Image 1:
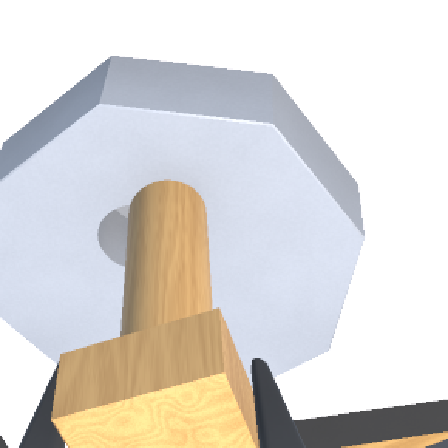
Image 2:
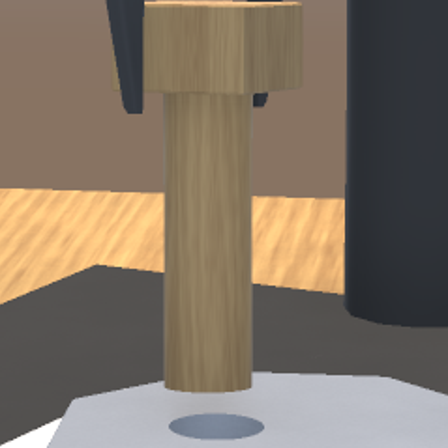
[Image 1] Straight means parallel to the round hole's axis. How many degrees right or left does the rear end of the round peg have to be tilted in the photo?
4° left.
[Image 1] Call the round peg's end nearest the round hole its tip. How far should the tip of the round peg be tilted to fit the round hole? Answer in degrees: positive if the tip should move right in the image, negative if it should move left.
+4°
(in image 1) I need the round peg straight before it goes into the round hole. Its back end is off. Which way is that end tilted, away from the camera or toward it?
Toward the camera.
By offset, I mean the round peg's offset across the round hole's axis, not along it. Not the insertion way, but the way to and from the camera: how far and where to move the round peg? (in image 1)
12.4 mm farther from the camera
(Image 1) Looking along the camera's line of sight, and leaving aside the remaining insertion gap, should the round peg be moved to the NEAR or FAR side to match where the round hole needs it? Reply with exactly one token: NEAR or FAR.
FAR
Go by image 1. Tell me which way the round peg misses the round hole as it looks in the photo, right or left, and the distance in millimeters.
Right, 6.9 millimeters
